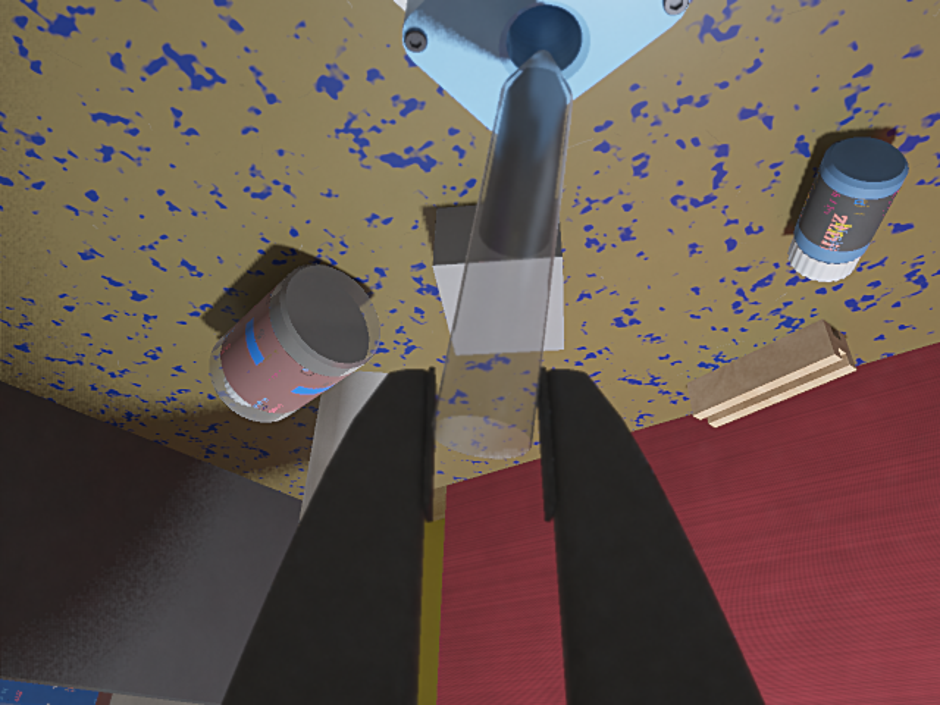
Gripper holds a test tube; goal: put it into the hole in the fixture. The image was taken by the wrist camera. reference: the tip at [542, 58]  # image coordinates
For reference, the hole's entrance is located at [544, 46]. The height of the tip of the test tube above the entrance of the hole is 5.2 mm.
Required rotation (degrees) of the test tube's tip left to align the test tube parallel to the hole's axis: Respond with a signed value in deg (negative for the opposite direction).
8

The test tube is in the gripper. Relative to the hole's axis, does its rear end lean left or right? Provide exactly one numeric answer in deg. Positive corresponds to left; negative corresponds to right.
8

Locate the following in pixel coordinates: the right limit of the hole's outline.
[582, 41]

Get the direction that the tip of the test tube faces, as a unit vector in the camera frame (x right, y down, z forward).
[0.16, -0.85, 0.50]

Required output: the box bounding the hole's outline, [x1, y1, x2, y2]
[506, 8, 582, 80]

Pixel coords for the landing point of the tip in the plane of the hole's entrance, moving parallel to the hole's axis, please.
[542, 46]

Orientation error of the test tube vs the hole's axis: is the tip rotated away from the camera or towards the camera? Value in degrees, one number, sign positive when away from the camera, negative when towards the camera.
-2

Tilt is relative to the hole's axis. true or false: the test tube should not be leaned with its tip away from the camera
false

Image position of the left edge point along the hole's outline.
[506, 51]

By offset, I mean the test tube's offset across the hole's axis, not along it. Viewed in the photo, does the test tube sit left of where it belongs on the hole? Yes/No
Yes

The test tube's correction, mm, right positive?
0.6 mm

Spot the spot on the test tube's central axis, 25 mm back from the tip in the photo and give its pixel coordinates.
[532, 121]

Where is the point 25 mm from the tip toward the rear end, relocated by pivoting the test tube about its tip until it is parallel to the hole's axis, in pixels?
[546, 117]
